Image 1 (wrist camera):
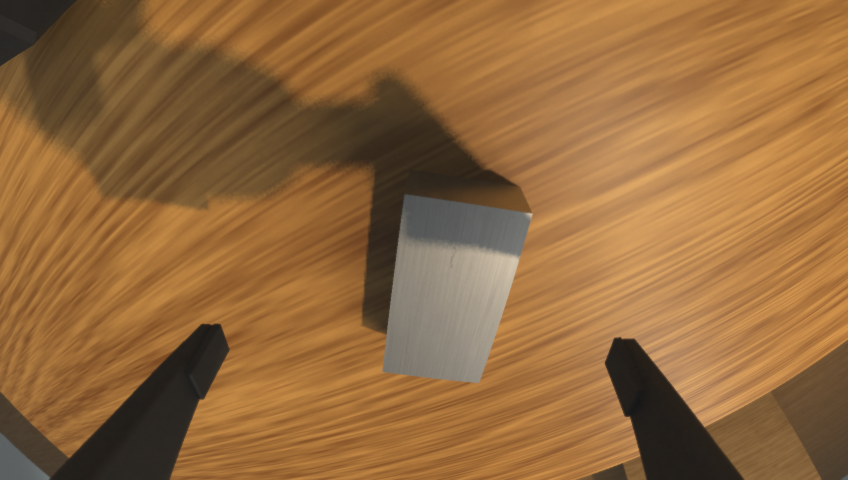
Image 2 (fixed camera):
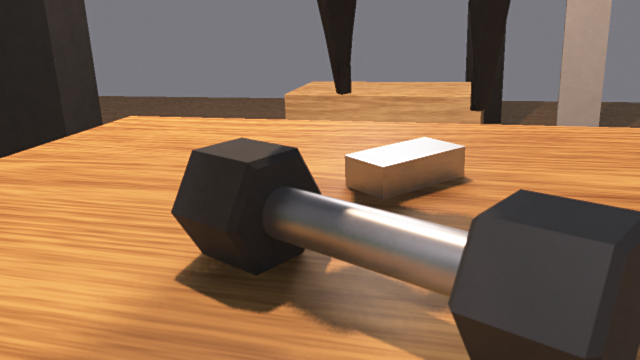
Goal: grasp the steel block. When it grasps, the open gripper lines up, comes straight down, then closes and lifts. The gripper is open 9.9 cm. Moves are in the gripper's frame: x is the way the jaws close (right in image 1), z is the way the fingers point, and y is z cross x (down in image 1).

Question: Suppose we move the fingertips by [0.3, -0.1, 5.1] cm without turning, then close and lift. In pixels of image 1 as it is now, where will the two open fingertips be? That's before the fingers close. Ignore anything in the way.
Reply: [292, 238] and [571, 246]

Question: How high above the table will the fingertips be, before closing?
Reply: 0.5 cm

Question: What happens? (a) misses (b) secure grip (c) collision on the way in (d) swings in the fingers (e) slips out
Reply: b

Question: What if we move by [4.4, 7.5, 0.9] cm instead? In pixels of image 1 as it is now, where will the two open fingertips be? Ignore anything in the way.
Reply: [401, 470] and [642, 458]

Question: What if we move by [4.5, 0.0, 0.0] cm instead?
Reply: [395, 349] and [738, 339]

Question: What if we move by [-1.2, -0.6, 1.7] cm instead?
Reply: [209, 279] and [555, 292]

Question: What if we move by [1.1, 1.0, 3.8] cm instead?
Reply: [306, 287] and [595, 294]

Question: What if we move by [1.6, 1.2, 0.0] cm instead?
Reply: [290, 373] and [646, 376]
